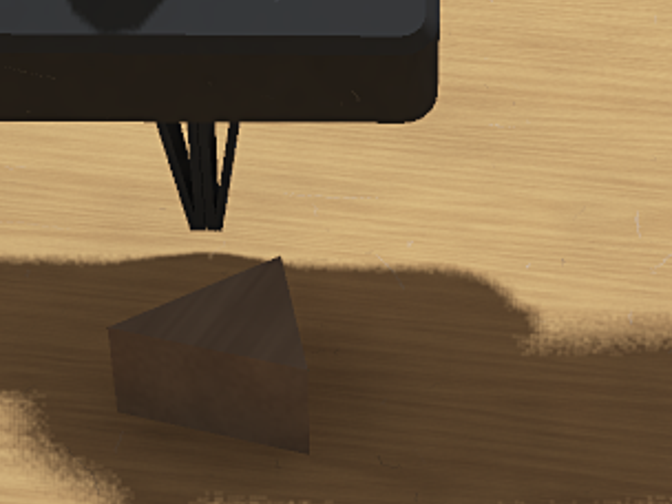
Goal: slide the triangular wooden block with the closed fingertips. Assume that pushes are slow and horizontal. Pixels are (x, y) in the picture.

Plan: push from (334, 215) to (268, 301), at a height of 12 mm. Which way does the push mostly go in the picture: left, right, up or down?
down

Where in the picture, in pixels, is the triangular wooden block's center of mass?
(235, 358)

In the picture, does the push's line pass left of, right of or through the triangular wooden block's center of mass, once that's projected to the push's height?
Through it

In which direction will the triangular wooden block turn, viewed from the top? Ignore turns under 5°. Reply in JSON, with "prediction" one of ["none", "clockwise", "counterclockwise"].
{"prediction": "none"}
